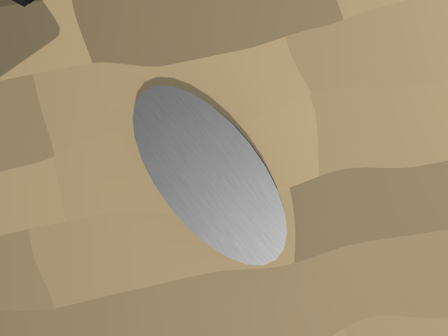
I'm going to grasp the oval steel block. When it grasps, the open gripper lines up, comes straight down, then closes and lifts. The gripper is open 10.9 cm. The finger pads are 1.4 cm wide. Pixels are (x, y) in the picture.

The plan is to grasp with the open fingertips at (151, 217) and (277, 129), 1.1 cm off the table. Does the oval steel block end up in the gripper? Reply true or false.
true
